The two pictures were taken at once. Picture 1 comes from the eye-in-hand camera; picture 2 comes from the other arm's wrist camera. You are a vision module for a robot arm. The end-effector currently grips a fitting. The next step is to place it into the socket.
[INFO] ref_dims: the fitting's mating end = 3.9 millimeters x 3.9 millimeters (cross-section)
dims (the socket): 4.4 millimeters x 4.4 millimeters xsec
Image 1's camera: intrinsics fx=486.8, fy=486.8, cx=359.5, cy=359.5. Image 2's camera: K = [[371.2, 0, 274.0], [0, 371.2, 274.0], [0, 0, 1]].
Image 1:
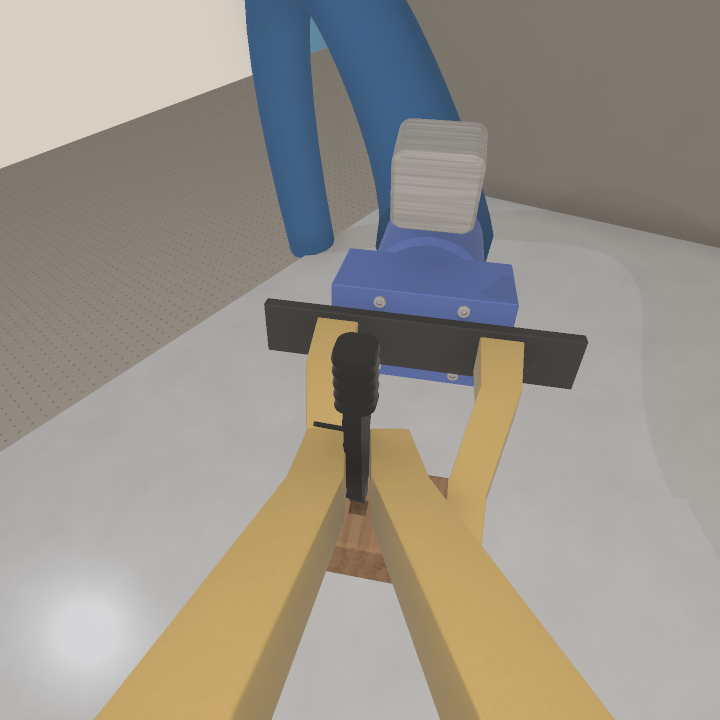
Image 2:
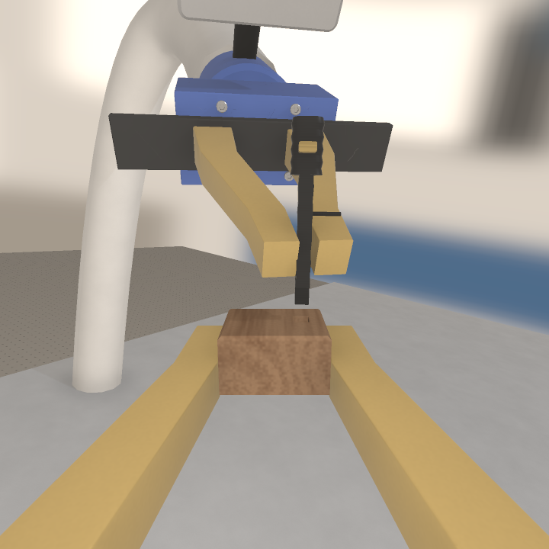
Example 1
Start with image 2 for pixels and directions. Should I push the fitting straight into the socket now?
No. Twist the fitting 3° anticlockwise, as seen from its rear end. Then push it straight in.
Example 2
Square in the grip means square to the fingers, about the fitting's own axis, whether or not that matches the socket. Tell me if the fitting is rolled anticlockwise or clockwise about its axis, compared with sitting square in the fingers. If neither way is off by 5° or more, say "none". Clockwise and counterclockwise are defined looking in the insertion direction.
Clockwise
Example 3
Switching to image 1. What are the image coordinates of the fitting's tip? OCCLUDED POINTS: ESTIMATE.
(358, 495)
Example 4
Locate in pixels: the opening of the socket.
(358, 506)
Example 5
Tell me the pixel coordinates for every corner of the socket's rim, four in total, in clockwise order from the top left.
(351, 497), (368, 500), (365, 515), (348, 512)
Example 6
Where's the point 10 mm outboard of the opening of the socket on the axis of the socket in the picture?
(358, 484)
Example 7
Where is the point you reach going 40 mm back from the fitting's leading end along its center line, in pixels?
(356, 381)
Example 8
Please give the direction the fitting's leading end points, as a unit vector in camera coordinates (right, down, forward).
[0.01, 0.74, 0.68]
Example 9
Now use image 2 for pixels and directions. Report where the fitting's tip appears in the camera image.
(301, 302)
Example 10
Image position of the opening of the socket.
(301, 319)
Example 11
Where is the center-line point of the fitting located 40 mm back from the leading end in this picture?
(306, 155)
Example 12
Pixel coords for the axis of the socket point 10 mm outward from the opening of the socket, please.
(301, 285)
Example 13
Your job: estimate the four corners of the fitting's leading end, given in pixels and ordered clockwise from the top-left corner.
(294, 300), (308, 301), (308, 305), (294, 304)
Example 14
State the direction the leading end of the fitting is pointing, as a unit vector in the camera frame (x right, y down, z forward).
[-0.02, 0.98, 0.22]
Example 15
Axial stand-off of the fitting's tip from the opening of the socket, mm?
5 mm
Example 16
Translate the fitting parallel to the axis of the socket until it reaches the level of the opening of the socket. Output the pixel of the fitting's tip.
(301, 319)
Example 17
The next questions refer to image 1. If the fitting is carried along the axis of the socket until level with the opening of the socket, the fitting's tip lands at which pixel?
(358, 506)
